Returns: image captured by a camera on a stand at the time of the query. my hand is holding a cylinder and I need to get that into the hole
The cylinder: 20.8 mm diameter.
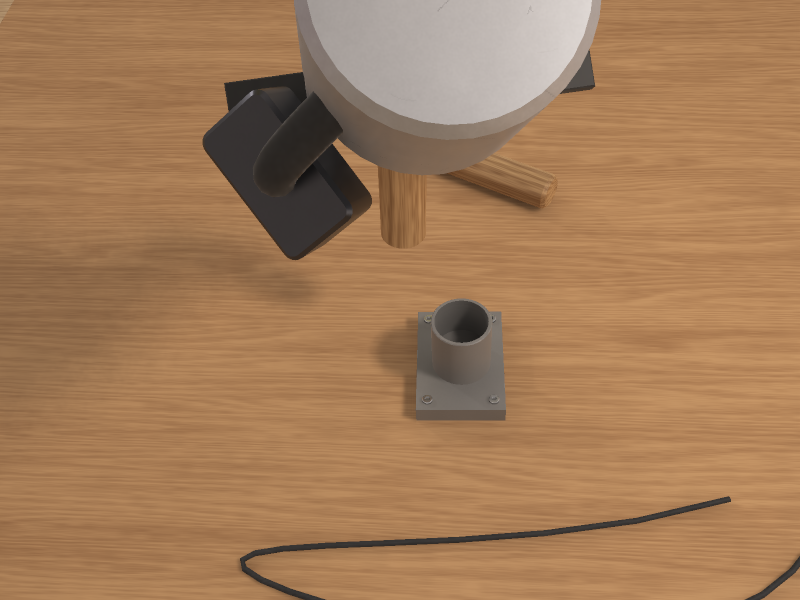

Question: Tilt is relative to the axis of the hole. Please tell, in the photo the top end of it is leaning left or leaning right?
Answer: right
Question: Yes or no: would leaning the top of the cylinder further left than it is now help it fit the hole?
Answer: yes
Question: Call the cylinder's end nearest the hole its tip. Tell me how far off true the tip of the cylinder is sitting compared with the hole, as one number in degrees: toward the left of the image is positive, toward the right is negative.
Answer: 2°
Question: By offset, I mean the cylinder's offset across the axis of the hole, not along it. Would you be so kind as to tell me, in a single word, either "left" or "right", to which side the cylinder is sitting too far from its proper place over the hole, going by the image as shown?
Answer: left
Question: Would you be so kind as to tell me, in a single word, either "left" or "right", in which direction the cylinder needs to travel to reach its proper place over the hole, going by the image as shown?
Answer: right
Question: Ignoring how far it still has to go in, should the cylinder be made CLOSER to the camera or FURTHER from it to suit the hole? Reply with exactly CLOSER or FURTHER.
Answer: CLOSER
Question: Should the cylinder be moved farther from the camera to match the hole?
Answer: No
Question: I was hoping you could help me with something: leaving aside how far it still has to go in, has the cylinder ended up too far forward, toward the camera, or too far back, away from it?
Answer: back
